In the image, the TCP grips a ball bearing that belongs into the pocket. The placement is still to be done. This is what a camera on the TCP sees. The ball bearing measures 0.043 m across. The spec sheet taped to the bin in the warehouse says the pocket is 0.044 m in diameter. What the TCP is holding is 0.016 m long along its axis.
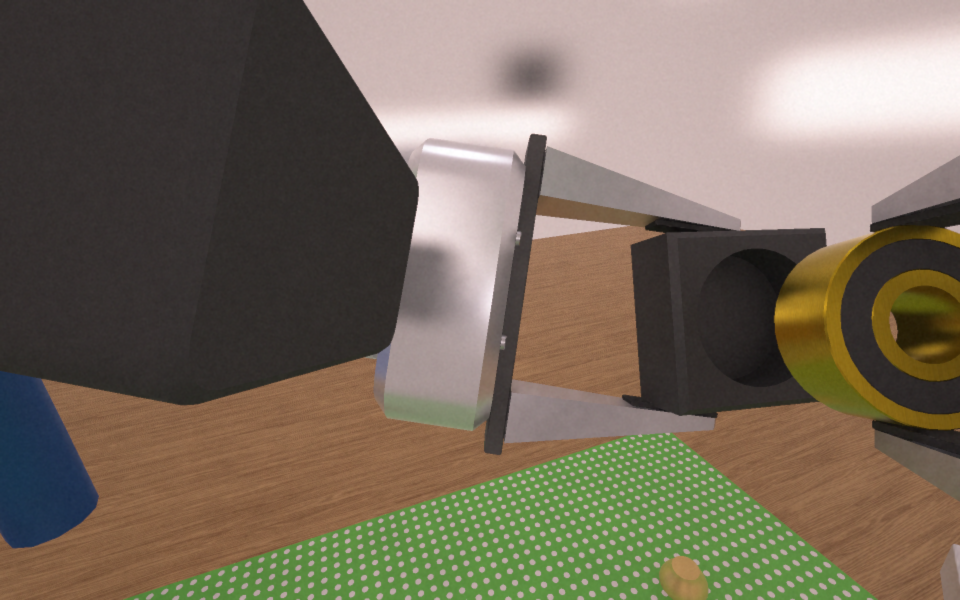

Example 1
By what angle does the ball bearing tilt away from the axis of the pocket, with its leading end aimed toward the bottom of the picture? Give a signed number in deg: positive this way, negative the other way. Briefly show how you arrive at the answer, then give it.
Leading end at [863, 327]
10 mm back along its center line: [903, 325]
If it were straight, that would be at [910, 329]
The difference has a component of 3.3 px toward the top of the picture
At about 4.54 px/mm, that's 3.3 / 4.54 = 0.7 mm
Its tail end leans asin(0.7 / 10) = 4° that way, so its leading end points toward the bottom of the picture
So: +4
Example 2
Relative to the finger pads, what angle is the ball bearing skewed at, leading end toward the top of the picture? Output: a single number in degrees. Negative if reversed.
-4
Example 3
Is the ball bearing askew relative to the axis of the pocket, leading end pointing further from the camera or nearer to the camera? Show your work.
If it were straight, the ball bearing would be seen about 50° from end-on
It's seen about 41° from end-on
Its tail end leans 50 - 41 = 9° nearer to the camera, so its leading end points further from the camera
So: further
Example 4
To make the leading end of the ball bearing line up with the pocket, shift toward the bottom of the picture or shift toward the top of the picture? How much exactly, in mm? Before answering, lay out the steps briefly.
Leading end at [863, 327], pocket at [759, 317]
Gap along the axis ≈ 31.3 mm
Pushed straight in, it lands at [761, 324]
Its miss has a component of 7.5 px toward the bottom of the picture
Scale that way ≈ 3.16 px/mm
Offset = 7.5 / 3.16 = 2.4 mm
So: up, 2.4 mm
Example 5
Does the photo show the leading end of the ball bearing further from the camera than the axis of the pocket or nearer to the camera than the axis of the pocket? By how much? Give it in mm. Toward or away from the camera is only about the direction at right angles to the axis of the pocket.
further, 0.6 mm
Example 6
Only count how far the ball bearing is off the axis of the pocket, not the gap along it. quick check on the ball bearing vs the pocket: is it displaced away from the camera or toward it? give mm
away from the camera, 0.6 mm
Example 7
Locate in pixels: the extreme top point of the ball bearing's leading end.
[855, 241]
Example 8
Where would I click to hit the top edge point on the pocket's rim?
[759, 248]
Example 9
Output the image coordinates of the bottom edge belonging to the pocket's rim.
[760, 387]
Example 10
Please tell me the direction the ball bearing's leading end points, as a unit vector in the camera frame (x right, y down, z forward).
[0.01, 0.12, 0.99]
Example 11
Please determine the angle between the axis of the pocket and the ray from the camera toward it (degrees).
41 deg
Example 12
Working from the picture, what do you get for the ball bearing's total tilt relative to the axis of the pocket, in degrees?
10 deg
